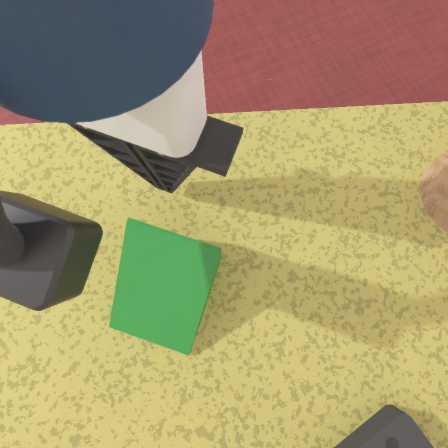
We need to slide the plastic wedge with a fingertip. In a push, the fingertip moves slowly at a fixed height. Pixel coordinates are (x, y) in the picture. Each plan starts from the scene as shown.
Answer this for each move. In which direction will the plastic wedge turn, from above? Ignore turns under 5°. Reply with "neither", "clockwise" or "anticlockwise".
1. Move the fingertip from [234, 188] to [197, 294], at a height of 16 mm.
clockwise
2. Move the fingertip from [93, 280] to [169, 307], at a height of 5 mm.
anticlockwise
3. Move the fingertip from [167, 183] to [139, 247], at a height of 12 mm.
anticlockwise
